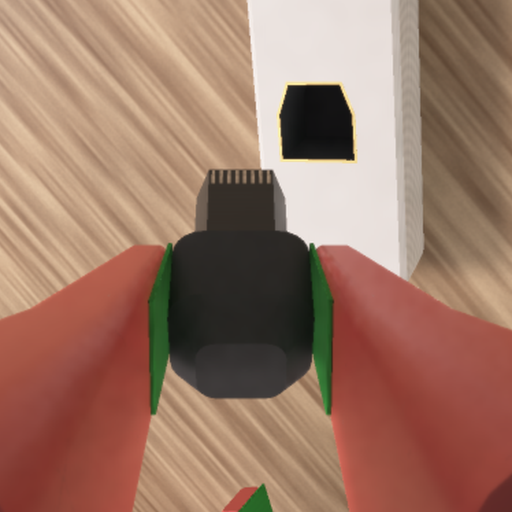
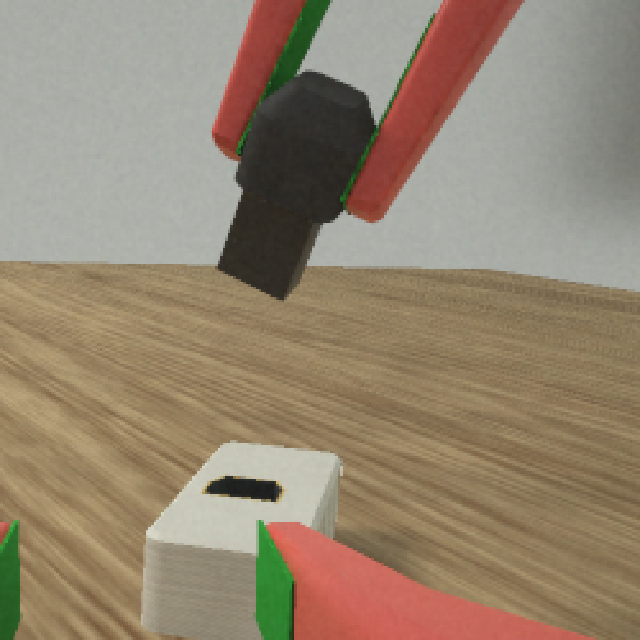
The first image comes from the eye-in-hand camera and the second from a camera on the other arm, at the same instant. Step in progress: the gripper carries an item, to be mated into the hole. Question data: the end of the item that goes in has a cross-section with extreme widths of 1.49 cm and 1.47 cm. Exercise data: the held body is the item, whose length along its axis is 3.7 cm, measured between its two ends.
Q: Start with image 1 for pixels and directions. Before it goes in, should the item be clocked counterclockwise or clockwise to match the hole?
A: counterclockwise
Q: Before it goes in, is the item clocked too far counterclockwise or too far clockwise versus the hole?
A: clockwise
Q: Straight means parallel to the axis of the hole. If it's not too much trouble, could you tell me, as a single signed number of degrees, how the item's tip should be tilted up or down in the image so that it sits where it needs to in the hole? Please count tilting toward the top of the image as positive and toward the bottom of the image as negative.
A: -17.7°
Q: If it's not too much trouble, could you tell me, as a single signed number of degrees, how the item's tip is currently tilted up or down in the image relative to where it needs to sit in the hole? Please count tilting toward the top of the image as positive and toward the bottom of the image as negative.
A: +17.7°
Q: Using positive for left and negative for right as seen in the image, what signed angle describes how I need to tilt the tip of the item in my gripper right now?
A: -19.1°
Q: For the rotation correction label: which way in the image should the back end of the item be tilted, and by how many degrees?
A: Left, 19.1°
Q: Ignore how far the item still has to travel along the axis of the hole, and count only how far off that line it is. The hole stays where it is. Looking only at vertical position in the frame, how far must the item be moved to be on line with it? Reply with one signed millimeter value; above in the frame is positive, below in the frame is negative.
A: +2.0 mm
